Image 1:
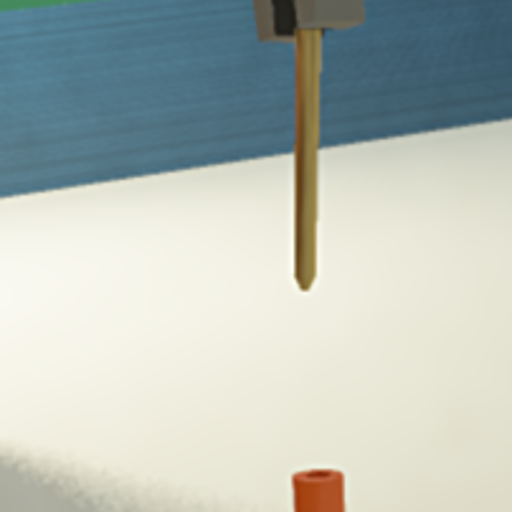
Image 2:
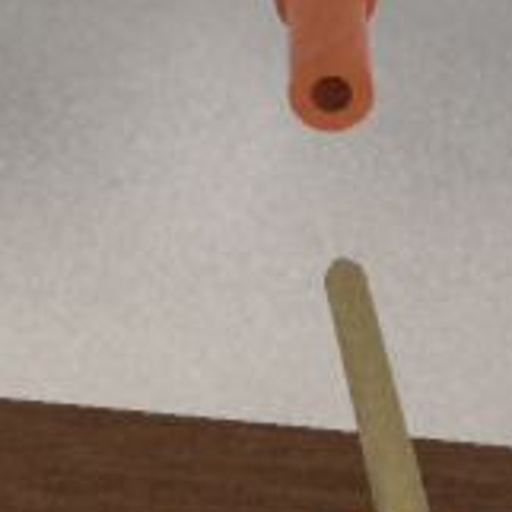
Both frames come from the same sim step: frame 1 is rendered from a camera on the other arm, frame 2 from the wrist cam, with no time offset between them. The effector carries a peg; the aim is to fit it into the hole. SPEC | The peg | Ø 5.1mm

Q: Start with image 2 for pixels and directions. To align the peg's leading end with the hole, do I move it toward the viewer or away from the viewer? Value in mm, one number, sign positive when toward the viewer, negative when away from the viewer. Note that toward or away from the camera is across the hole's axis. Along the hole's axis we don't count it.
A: +1
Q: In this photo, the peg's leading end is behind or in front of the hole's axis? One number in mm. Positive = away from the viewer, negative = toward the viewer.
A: +1
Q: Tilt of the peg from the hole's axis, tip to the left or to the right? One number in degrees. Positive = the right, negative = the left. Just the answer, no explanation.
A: -6
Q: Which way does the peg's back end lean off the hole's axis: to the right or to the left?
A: right
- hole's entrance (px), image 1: (317, 475)
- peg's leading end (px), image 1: (304, 290)
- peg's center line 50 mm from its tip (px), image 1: (308, 43)
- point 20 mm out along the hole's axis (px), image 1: (313, 389)
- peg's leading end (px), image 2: (341, 265)
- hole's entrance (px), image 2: (331, 94)
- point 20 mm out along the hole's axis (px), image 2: (335, 165)
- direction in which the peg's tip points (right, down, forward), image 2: [-0.21, -0.49, 0.84]
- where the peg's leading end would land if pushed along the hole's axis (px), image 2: (331, 100)
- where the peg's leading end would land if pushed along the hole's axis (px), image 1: (314, 475)
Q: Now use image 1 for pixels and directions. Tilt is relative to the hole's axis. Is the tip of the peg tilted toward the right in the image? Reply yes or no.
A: no
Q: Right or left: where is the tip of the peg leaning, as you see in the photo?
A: left
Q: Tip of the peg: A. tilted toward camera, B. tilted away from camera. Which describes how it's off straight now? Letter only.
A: B
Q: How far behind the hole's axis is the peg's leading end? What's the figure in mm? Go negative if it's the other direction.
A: -1
